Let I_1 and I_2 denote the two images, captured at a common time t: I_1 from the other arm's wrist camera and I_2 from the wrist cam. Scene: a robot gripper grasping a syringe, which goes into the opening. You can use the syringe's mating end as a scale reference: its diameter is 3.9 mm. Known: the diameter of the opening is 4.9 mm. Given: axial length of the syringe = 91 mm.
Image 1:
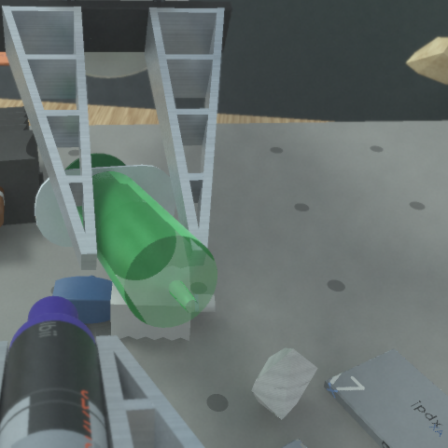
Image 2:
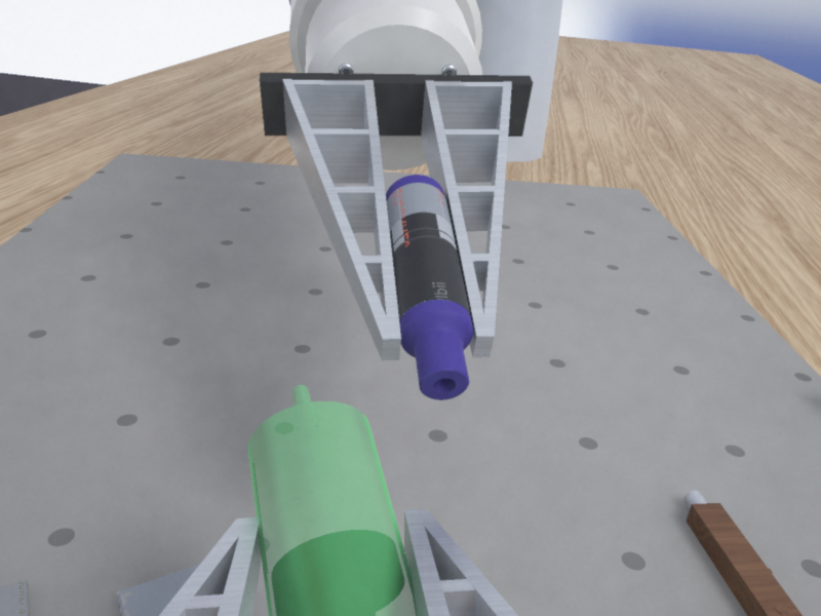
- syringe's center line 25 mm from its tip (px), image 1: [155, 263]
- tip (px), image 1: [191, 306]
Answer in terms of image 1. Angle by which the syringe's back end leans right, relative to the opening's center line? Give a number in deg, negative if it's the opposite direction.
-9
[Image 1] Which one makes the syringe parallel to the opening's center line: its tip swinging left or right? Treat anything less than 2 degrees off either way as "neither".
left
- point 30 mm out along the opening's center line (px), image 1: [53, 264]
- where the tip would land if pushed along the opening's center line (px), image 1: [192, 307]
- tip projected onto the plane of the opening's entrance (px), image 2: [300, 387]
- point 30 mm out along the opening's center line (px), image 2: [465, 513]
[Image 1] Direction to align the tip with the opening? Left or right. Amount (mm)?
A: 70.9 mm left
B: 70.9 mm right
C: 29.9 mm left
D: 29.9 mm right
C
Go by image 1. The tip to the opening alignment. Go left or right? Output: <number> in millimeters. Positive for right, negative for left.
-29.9
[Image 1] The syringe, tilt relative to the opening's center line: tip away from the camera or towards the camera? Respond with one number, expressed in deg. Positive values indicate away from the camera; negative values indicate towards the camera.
3
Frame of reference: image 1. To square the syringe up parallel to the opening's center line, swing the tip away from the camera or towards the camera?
towards
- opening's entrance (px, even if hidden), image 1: [53, 318]
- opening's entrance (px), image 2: [444, 385]
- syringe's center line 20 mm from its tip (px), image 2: [316, 471]
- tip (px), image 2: [300, 390]
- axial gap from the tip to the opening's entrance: 0.7 mm
